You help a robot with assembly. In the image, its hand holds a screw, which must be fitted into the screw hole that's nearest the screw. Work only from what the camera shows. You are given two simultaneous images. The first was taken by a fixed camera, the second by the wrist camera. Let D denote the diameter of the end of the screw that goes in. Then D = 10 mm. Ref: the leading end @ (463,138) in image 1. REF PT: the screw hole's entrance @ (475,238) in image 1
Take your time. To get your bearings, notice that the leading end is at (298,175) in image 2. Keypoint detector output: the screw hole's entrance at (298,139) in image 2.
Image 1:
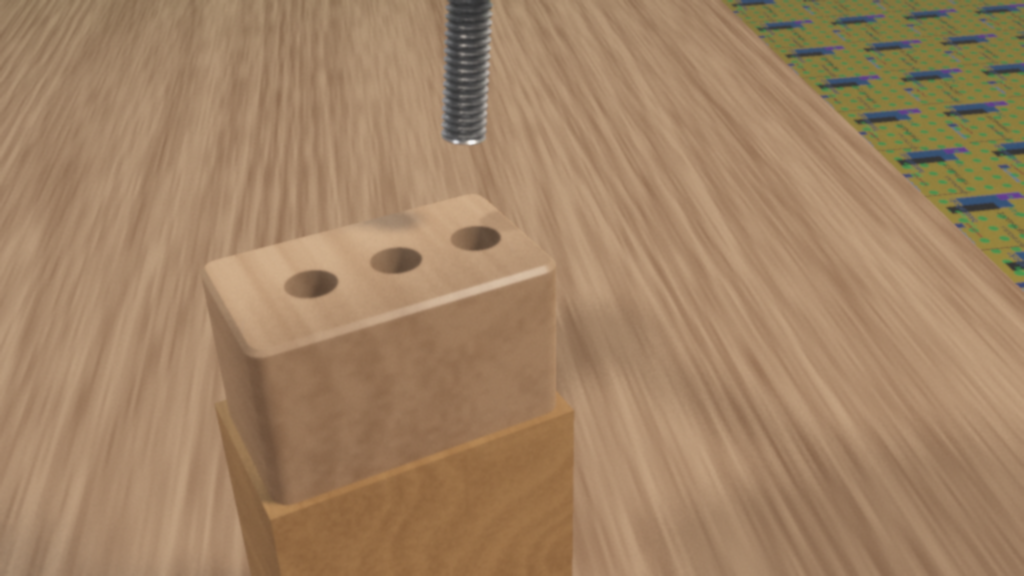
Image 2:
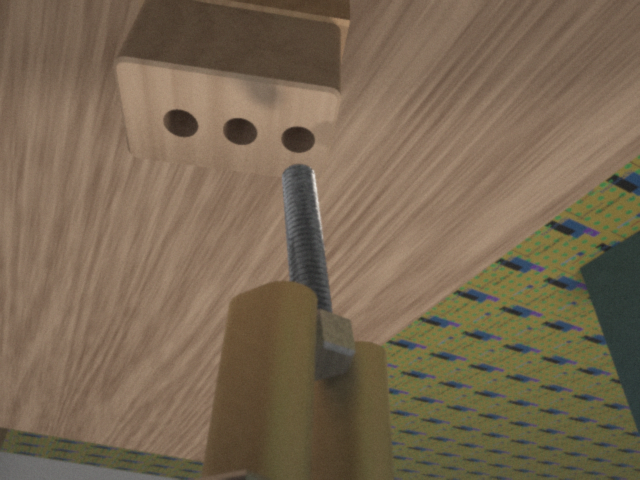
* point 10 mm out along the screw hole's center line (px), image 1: (473,198)
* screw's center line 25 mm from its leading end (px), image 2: (304,238)
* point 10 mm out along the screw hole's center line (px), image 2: (296,160)
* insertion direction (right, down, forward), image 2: [0.03, -0.78, 0.63]
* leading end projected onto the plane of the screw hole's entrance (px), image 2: (301,128)
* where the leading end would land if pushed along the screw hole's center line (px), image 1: (467,227)
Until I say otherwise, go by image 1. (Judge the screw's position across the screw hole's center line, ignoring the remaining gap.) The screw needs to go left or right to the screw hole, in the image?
Right
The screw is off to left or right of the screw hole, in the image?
Left
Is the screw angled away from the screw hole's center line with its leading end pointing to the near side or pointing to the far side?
near side
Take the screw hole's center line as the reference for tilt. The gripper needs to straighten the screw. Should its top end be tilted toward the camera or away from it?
toward
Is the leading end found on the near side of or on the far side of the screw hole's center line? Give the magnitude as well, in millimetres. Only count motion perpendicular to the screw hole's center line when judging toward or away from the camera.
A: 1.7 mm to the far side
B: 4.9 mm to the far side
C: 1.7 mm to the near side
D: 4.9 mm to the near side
B
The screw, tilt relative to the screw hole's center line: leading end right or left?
left
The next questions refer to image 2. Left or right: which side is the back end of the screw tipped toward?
Right
